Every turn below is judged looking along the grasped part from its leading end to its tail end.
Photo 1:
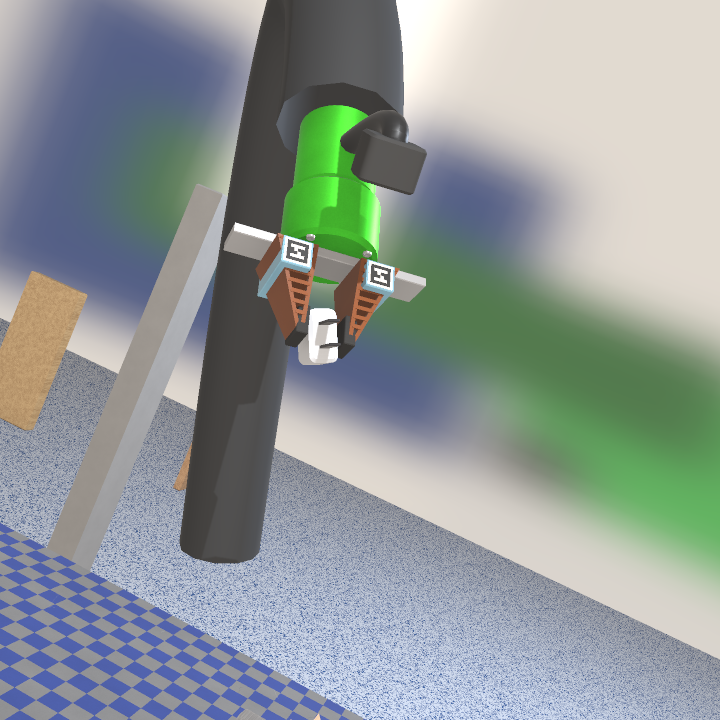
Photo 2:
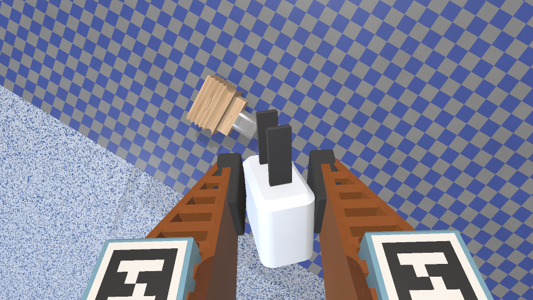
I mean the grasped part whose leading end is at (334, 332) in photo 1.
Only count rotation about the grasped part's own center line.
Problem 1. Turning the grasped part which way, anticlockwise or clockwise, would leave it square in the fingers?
clockwise
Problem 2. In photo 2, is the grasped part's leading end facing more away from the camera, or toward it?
toward
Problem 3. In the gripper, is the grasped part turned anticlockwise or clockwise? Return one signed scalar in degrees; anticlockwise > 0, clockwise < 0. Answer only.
14
